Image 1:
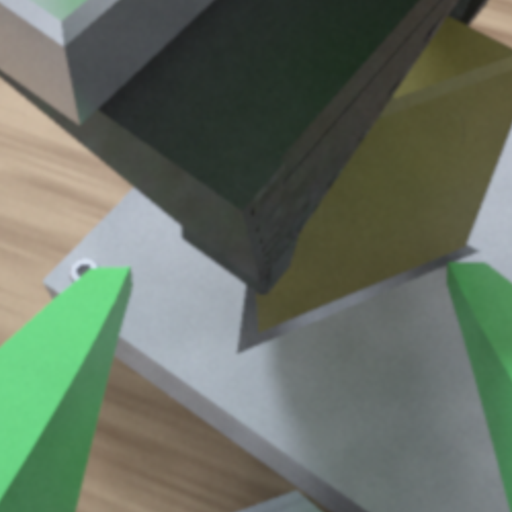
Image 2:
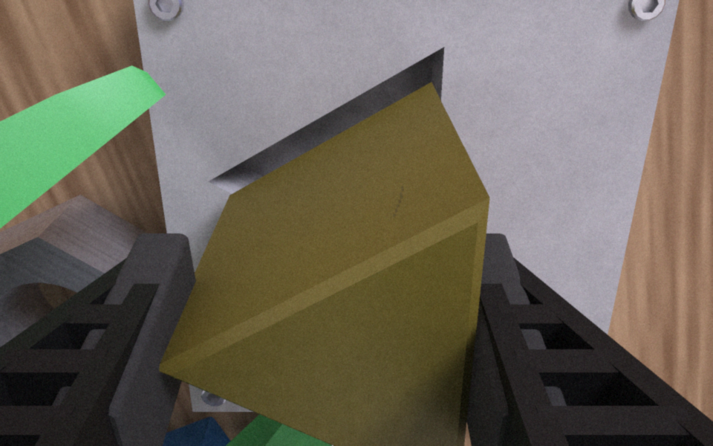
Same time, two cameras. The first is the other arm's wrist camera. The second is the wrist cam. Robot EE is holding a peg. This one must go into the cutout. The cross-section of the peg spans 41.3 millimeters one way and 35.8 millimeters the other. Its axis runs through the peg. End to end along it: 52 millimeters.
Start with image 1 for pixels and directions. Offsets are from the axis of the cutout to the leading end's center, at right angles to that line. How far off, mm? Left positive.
-1.3 mm

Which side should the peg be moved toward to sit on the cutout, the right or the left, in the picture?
left

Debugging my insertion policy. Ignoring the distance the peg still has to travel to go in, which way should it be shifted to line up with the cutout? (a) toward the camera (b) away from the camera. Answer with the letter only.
b

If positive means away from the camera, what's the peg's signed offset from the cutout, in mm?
-0.7 mm
